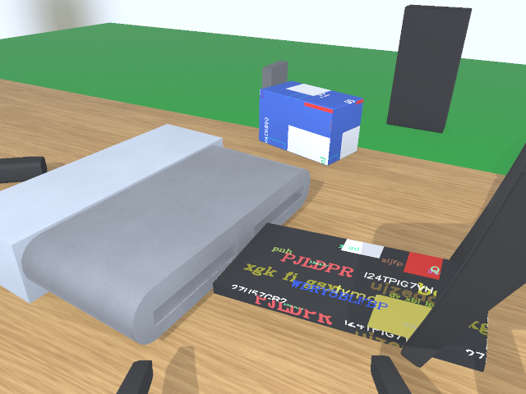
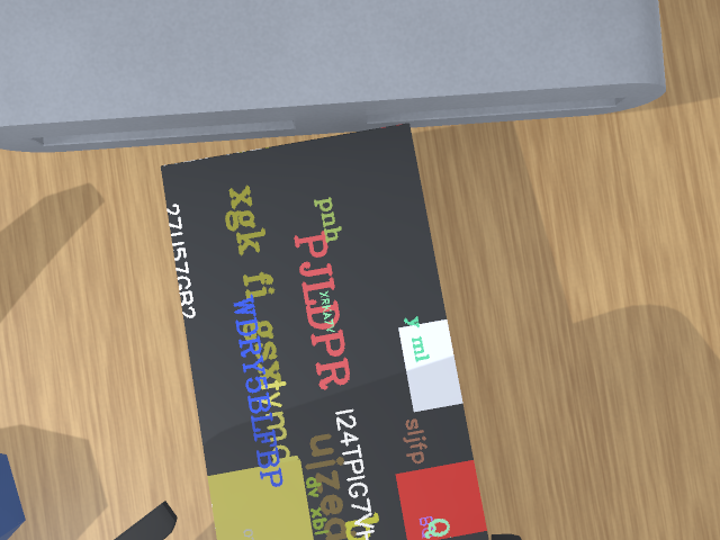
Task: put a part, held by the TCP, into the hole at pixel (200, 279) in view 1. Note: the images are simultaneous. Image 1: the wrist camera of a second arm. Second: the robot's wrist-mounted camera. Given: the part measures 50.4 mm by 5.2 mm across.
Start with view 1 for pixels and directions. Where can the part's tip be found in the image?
(242, 254)
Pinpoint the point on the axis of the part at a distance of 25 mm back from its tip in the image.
(295, 267)
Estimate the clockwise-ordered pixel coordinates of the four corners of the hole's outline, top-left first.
(153, 312), (236, 242), (236, 254), (155, 325)
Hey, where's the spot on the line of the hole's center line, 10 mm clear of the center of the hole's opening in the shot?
(220, 288)
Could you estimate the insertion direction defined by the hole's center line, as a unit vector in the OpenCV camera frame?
[-0.85, -0.26, 0.45]
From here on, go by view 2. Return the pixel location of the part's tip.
(286, 147)
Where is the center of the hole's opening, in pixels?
(165, 133)
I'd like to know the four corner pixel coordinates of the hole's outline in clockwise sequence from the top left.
(29, 138), (292, 120), (294, 128), (43, 145)
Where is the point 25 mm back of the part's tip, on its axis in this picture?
(307, 267)
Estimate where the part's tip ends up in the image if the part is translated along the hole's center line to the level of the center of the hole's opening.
(285, 125)
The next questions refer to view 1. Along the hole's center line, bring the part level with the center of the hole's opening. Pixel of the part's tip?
(234, 251)
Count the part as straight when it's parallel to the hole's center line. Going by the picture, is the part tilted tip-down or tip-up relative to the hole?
tip-down
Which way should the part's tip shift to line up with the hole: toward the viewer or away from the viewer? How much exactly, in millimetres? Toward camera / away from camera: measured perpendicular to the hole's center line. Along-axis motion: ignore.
Toward, 18 mm
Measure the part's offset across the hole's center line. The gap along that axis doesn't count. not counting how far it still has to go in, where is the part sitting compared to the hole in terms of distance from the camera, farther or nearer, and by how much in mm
farther, 18 mm
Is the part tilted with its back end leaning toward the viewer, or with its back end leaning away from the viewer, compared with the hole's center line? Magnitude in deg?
Away, 1°
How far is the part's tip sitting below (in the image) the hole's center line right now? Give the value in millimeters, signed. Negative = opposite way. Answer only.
-17
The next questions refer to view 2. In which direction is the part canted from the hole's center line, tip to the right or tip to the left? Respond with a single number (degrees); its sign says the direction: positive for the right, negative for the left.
-5
